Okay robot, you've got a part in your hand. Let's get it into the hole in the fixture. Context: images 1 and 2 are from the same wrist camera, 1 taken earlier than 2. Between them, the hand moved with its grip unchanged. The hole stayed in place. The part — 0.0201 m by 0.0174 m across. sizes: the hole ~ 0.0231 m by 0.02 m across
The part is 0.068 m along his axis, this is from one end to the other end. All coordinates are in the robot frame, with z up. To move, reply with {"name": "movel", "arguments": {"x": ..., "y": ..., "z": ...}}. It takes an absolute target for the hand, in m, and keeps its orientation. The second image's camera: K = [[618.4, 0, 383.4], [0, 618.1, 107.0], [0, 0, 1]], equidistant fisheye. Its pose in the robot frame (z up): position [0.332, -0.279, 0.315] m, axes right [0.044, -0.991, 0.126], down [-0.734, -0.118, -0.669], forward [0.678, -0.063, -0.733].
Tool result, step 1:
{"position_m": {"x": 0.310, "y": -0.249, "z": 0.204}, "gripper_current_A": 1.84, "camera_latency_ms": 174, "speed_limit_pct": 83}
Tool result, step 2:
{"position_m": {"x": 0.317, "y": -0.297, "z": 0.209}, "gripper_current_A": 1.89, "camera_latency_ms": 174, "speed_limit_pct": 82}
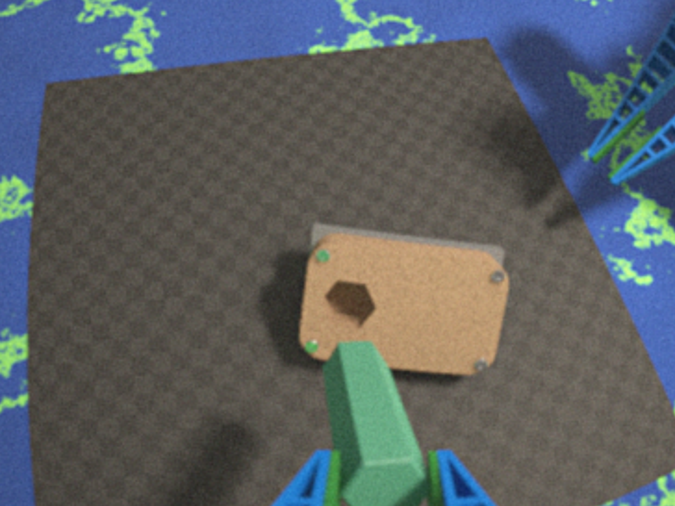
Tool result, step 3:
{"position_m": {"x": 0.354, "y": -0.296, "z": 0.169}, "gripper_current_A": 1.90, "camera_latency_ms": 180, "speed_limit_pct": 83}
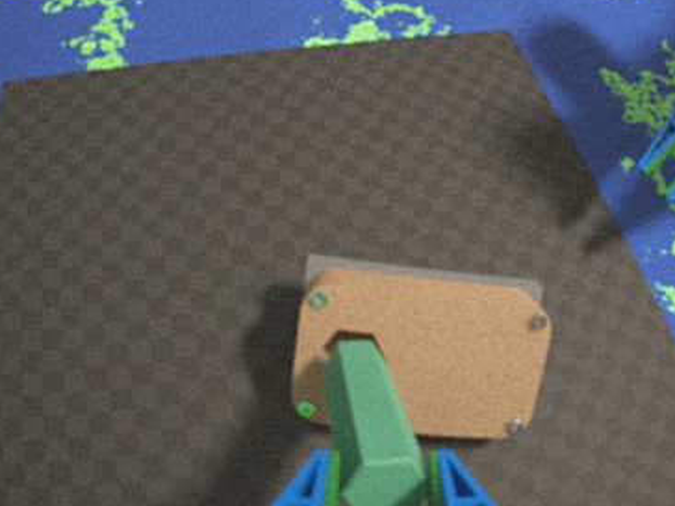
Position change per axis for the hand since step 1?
{"x": 0.044, "y": -0.047, "z": -0.035}
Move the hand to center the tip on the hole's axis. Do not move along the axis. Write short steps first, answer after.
Now at {"x": 0.354, "y": -0.296, "z": 0.169}
Move by {"x": -0.001, "y": 0.001, "z": -0.001}
x: 0.354 - 0.001 = 0.353
y: -0.296 + 0.001 = -0.295
z: 0.169 - 0.001 = 0.168
Final answer: {"name": "movel", "arguments": {"x": 0.353, "y": -0.295, "z": 0.168}}
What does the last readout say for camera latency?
180 ms
